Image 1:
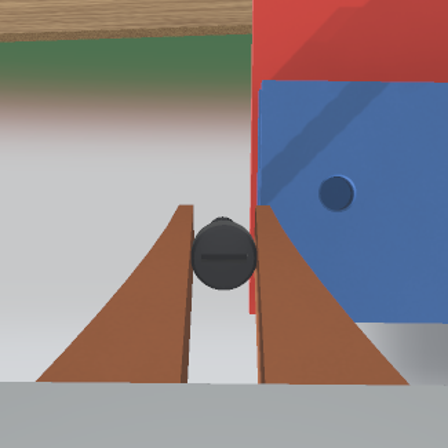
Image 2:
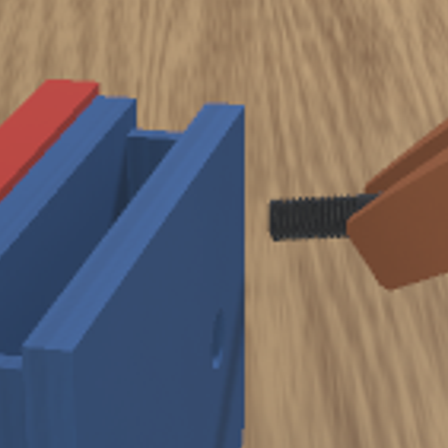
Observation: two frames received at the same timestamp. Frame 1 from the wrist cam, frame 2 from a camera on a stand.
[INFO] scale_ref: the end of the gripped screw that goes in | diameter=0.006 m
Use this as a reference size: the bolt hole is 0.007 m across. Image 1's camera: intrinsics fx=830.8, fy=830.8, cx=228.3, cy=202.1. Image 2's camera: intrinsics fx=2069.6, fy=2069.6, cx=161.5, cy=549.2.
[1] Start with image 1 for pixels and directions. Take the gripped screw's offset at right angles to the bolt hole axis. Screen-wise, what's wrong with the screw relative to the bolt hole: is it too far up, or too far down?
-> It's too far down on the screen.
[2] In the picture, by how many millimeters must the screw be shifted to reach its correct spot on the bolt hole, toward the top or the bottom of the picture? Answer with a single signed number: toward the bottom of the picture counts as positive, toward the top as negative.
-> -7 mm
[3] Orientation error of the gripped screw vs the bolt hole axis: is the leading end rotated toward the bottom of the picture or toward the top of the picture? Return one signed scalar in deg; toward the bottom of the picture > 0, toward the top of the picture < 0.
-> -8
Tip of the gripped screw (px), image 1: [222, 230]
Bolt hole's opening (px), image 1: [337, 193]
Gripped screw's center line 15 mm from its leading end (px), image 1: [223, 245]
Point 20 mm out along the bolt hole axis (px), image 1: [352, 193]
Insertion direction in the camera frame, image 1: [0.00, -0.01, 1.00]
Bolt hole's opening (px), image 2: [218, 338]
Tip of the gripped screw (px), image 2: [272, 220]
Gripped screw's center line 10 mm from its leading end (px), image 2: [344, 216]
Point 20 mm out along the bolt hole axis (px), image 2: [371, 352]
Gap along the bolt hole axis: 2 mm
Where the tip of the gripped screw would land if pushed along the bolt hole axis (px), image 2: [256, 219]
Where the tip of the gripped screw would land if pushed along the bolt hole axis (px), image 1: [222, 230]
